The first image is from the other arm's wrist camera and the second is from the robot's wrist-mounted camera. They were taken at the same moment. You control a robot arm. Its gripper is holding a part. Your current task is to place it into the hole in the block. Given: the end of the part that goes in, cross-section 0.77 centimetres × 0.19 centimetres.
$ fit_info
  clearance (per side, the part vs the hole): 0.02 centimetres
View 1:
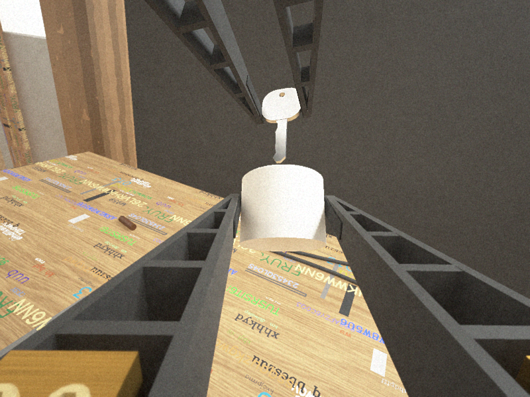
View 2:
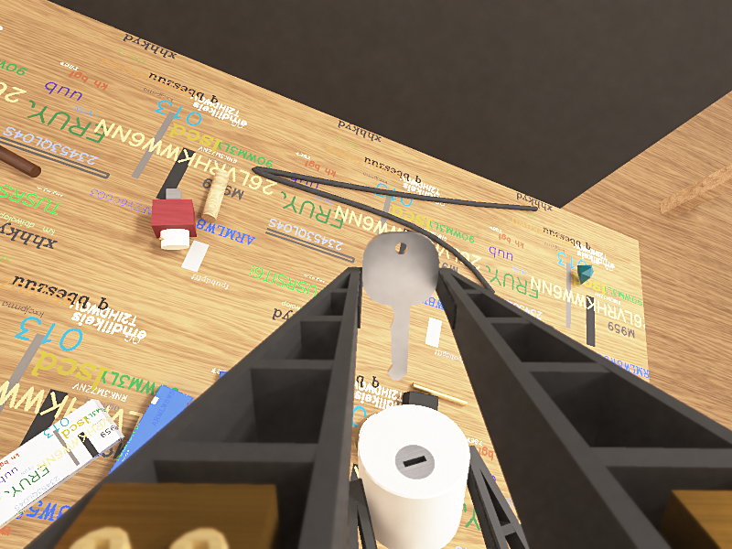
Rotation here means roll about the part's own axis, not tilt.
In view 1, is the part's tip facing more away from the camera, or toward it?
toward
